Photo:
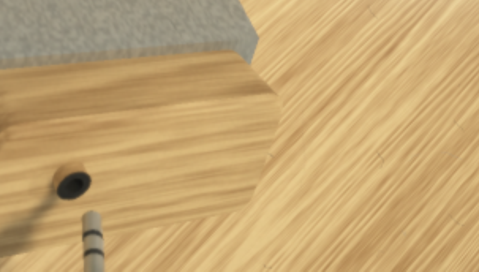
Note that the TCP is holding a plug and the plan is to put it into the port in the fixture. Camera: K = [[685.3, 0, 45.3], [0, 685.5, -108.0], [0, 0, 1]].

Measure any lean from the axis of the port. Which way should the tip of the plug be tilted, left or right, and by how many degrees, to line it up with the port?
Left, 19 degrees

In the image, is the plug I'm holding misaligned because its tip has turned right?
Yes
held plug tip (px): (91, 215)
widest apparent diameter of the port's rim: 20 px
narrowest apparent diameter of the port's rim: 13 px
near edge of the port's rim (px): (71, 180)
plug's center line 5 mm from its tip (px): (92, 240)
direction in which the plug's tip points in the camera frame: [0.01, -0.44, 0.90]
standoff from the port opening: 8.2 mm
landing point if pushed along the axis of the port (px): (74, 180)
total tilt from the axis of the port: 20°
